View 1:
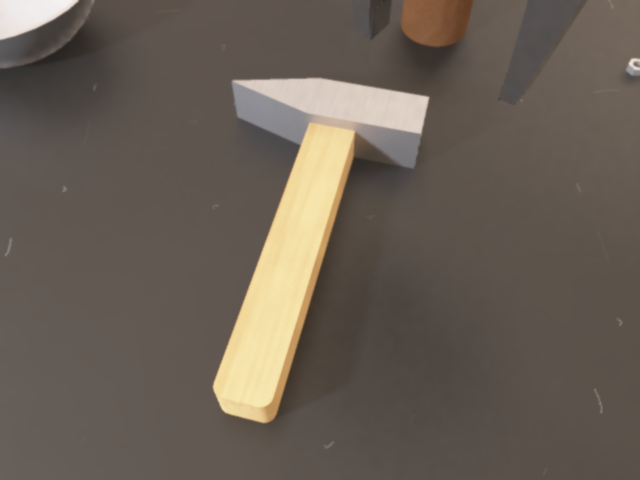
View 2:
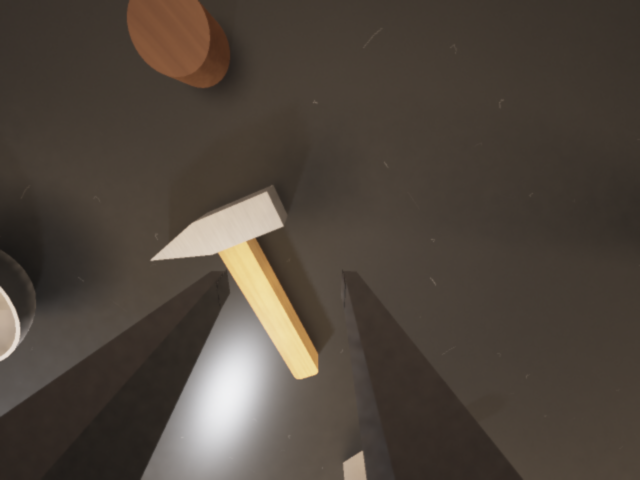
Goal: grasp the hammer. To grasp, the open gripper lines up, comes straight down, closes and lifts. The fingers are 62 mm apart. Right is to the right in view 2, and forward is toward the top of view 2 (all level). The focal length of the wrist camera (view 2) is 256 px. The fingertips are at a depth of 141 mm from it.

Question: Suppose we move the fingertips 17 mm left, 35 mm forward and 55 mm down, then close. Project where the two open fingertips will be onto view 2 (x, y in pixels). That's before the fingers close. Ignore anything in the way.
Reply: [223, 196] and [312, 196]

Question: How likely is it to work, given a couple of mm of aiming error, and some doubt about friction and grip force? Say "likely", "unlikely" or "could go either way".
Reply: unlikely
